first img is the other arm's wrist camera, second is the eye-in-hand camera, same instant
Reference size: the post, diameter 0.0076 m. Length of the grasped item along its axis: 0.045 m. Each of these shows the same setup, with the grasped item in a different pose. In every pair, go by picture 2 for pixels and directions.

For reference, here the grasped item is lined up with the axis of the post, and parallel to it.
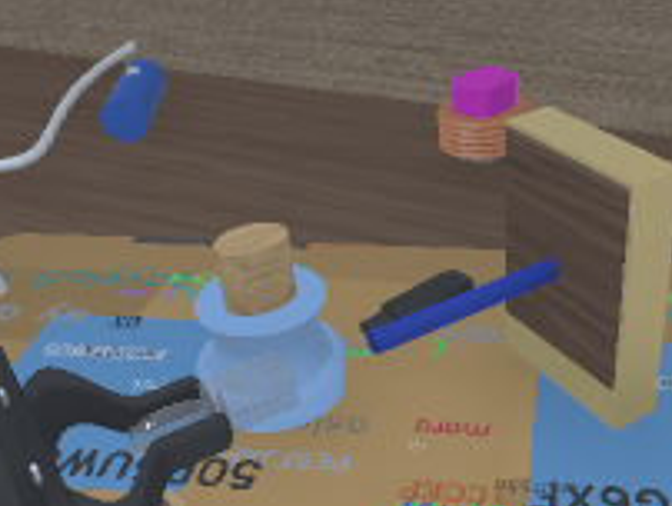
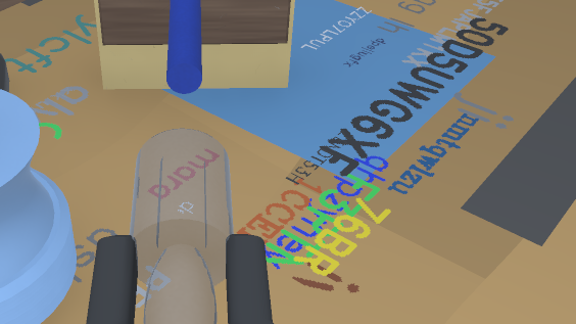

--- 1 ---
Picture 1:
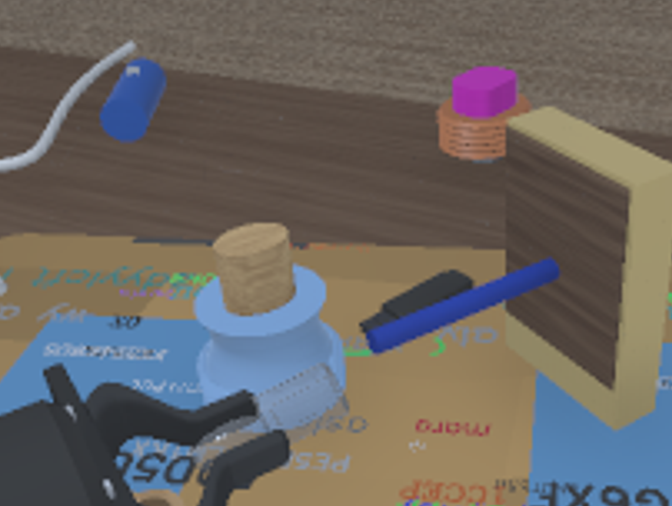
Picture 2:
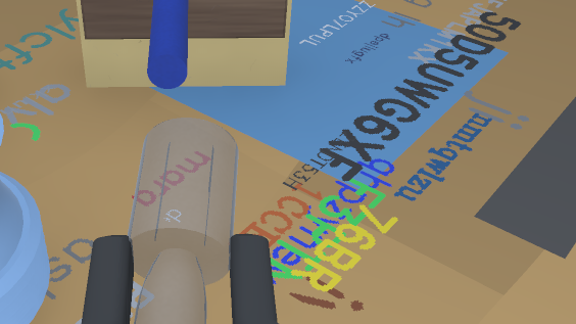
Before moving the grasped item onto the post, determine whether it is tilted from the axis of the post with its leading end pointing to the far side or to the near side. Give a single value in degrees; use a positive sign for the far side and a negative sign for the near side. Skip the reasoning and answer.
-11
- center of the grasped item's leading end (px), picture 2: [190, 149]
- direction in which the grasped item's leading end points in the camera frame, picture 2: [0.08, -0.77, 0.64]

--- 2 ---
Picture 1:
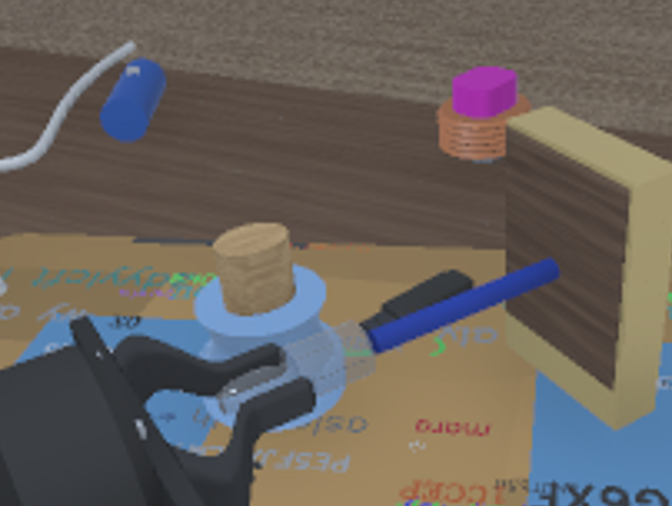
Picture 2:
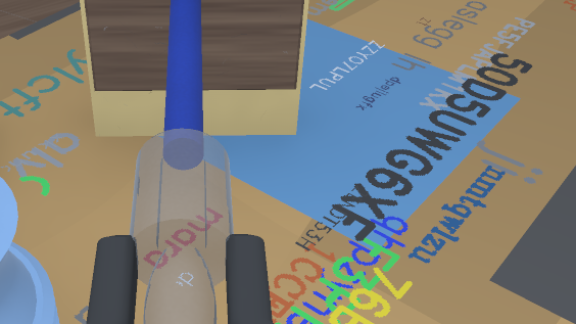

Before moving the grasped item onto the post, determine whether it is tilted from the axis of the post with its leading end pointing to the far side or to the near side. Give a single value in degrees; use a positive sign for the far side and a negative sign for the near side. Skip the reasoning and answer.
0
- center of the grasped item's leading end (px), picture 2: [183, 165]
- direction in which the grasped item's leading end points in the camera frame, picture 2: [0.00, -0.64, 0.77]

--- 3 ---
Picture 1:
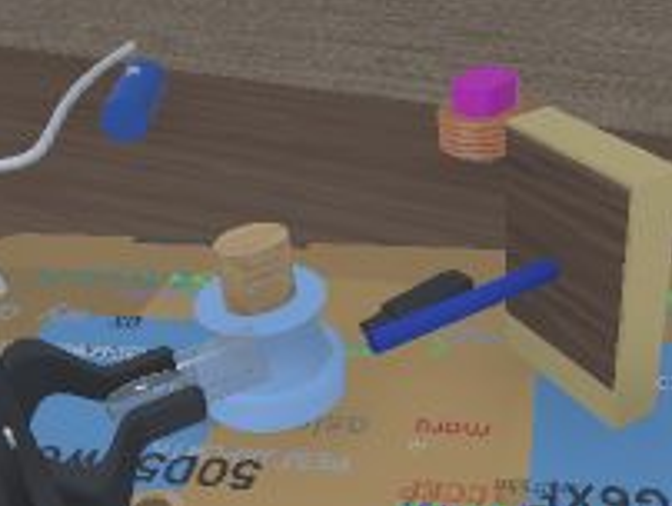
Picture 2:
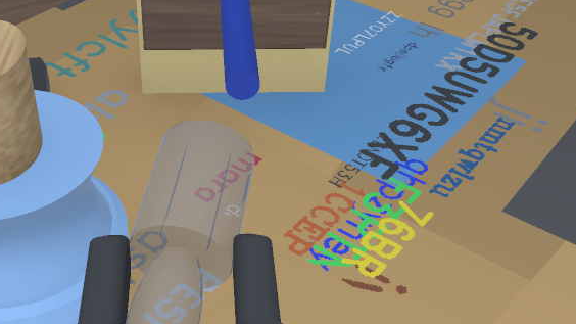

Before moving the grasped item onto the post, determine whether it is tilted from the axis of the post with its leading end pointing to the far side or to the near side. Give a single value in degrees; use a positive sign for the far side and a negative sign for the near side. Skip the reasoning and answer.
-8
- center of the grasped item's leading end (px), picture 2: [207, 153]
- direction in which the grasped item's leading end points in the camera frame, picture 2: [0.20, -0.74, 0.65]

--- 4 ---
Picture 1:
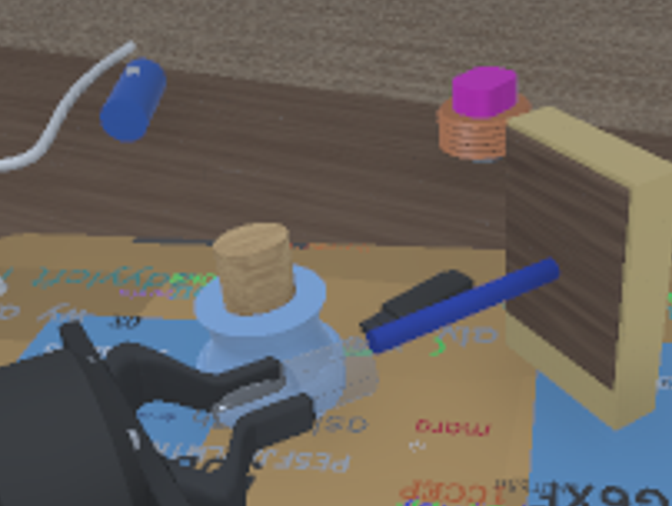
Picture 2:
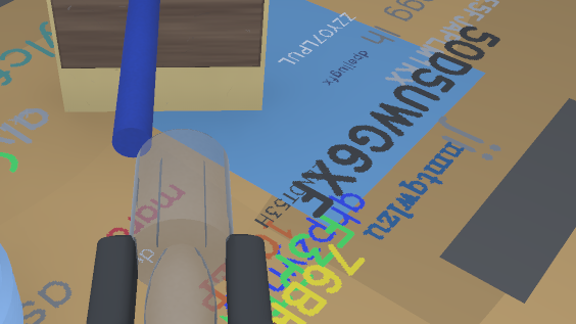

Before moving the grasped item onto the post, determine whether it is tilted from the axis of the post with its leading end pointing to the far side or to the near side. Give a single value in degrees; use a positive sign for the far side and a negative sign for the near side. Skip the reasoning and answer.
4
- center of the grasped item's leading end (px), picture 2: [182, 165]
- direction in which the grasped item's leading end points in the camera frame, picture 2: [-0.01, -0.64, 0.77]

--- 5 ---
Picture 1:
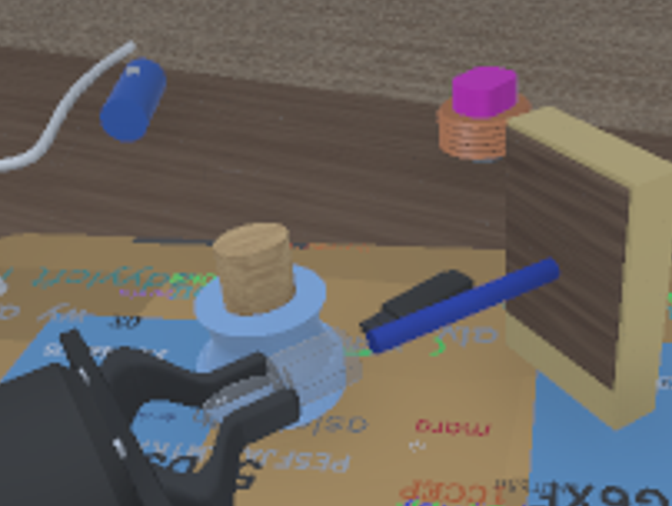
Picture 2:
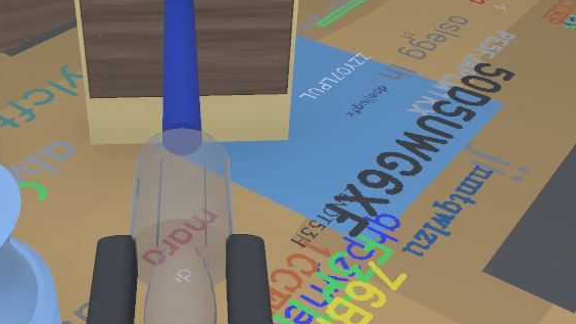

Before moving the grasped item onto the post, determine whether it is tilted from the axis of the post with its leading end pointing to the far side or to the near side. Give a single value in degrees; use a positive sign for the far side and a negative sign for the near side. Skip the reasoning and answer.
-3
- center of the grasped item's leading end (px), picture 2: [182, 165]
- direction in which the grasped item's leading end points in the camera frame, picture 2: [-0.01, -0.64, 0.77]
